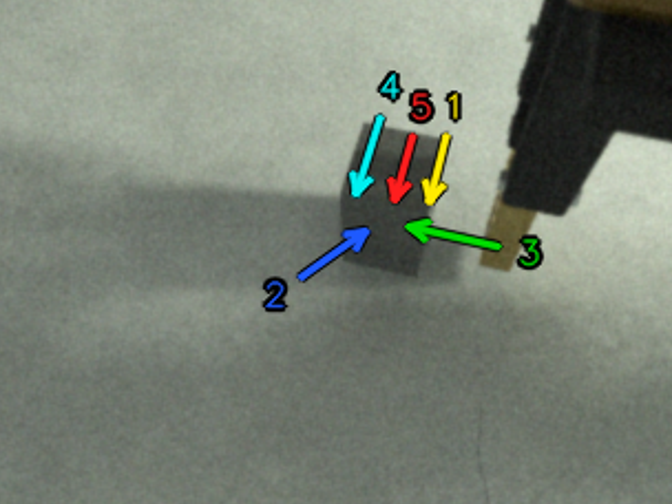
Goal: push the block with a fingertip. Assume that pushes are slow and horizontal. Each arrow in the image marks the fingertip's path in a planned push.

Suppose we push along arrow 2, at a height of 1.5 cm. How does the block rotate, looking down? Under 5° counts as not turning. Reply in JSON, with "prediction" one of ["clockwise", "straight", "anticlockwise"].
{"prediction": "clockwise"}
